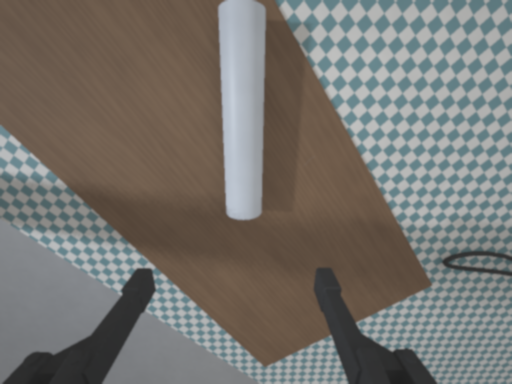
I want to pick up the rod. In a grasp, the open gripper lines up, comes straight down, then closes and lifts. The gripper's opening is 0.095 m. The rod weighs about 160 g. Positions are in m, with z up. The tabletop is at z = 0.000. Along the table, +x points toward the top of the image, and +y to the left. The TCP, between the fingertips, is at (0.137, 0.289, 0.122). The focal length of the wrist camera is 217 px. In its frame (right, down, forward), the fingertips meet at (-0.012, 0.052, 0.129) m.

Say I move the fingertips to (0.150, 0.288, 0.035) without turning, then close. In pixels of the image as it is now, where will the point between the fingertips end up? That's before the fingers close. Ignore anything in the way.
(241, 201)

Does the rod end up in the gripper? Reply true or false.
false
